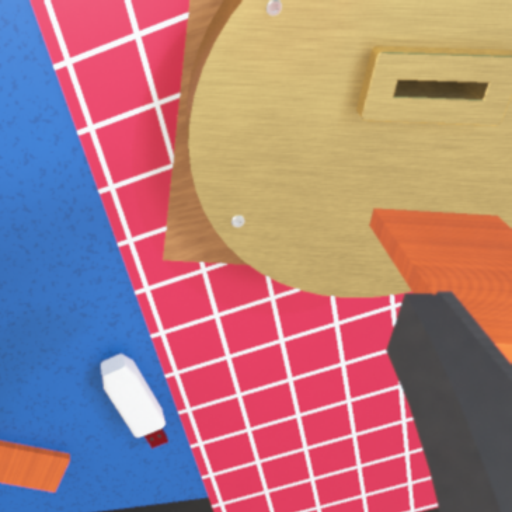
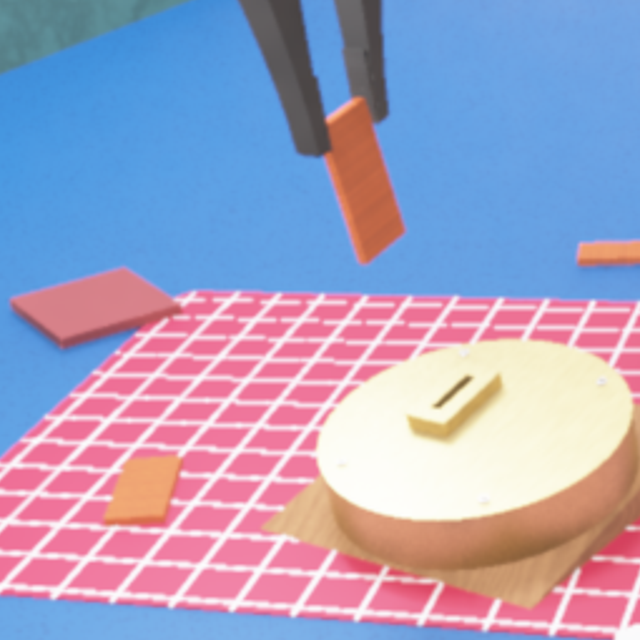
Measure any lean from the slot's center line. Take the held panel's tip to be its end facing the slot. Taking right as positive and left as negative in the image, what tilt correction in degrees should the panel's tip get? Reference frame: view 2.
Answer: -4.8°
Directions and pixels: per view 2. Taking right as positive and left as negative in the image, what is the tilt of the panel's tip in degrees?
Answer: 4.8°
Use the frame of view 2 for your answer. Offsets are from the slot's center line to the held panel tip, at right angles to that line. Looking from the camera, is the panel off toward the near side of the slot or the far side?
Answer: Near side
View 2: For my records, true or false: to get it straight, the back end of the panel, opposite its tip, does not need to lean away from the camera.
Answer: True
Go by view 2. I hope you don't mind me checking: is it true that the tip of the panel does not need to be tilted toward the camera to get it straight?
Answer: Yes
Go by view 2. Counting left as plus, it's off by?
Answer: 13.5 mm
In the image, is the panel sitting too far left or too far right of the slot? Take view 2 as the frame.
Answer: Left
